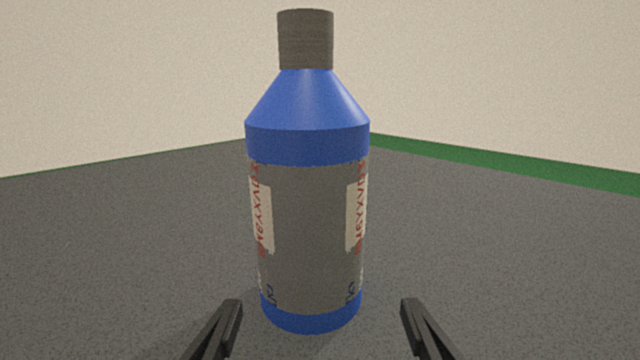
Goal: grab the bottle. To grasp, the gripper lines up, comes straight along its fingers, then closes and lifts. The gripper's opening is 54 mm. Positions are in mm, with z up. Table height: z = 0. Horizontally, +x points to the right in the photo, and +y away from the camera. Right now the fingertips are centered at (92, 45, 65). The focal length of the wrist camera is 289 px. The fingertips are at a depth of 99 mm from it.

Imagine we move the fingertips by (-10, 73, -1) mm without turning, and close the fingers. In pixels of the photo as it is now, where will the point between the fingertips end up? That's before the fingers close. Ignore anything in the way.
(303, 213)

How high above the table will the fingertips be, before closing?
65 mm

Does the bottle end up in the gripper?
No

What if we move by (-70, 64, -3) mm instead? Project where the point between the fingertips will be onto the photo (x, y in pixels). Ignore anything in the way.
(195, 224)

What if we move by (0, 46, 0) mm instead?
(320, 236)
